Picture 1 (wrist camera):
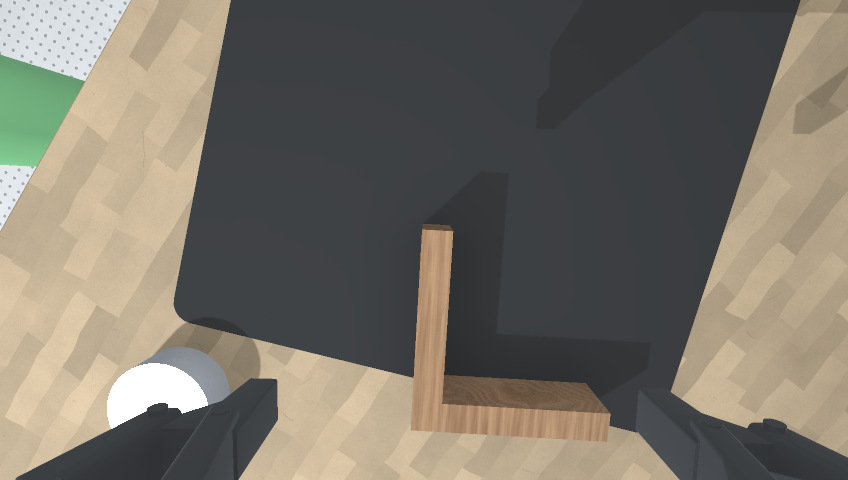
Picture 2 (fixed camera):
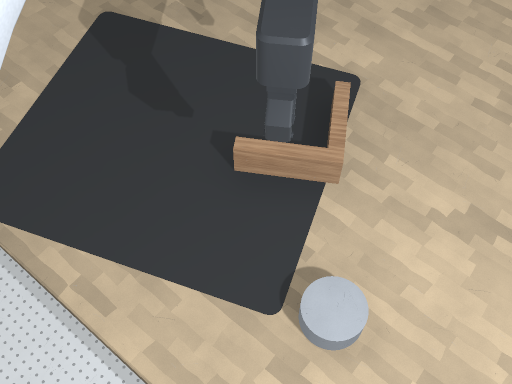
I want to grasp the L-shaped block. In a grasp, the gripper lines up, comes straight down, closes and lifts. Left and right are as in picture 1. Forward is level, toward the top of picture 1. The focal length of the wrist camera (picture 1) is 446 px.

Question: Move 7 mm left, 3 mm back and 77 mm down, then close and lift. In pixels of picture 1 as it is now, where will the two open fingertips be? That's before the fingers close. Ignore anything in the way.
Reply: [318, 327] and [544, 333]

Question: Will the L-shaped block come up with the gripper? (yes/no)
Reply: no
